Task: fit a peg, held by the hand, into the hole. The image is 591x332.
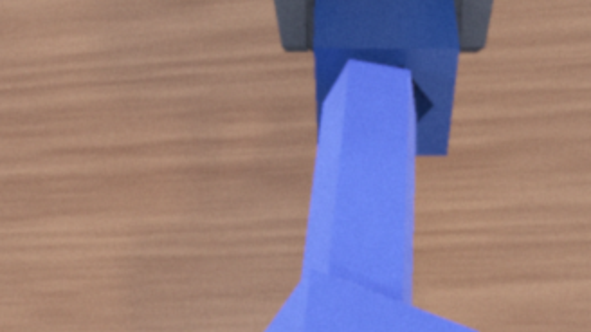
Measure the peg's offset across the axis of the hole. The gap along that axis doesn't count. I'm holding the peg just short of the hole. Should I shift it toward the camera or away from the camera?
I should shift it away from the camera.

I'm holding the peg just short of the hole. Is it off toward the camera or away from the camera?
It's off toward the camera.

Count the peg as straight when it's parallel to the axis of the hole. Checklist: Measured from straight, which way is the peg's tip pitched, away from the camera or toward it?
The tip is pitched 2° away from the camera.

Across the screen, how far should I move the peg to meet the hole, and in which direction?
2 mm to the right

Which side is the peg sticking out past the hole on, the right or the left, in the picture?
left

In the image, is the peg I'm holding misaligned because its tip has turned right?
Yes

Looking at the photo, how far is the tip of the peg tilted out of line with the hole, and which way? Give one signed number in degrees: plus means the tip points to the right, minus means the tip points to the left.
4°

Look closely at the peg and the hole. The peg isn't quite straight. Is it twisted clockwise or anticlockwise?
clockwise

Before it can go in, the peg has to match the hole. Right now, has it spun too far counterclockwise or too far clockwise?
clockwise
